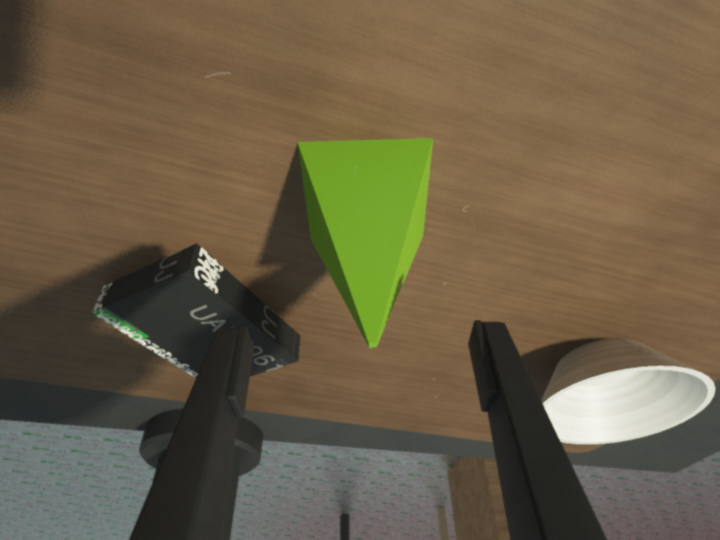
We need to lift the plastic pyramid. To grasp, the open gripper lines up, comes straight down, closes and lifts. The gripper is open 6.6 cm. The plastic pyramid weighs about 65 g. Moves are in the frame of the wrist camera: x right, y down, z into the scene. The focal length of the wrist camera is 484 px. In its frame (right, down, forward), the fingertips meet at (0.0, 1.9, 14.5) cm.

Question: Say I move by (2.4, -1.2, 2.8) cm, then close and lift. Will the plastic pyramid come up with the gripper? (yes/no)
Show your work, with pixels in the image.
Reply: Open fingertips: (334, 292) and (518, 288)
Their height above the table: 5.1 cm
Way in: clear.
The fingers overlap it by 2.5 cm from their tips.
Width at the pads: 1.7 cm
Once gripped, the pads press on it about 20° from head-on.
Weight: about 65 g
Center of mass: (367, 225), 0.3 cm horizontally from the middle of where it's gripped
The pads can hold that.
Answer: yes

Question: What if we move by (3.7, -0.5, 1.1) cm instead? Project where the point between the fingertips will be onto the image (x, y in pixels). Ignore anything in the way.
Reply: (475, 315)

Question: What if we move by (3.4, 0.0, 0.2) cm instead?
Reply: (470, 333)
